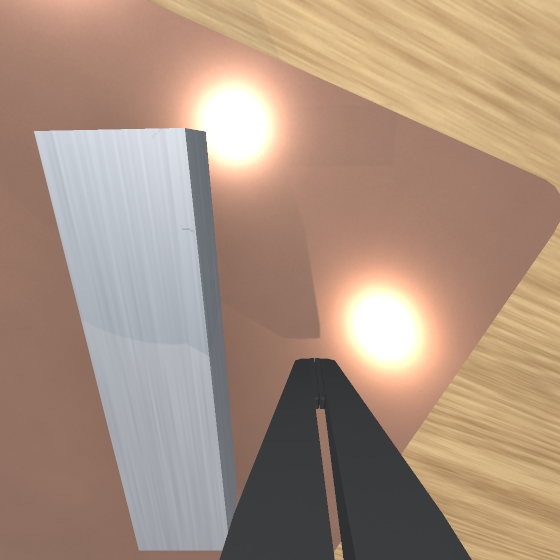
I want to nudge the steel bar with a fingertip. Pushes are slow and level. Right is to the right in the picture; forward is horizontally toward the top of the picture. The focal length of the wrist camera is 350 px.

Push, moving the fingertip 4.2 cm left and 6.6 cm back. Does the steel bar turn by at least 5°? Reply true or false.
true
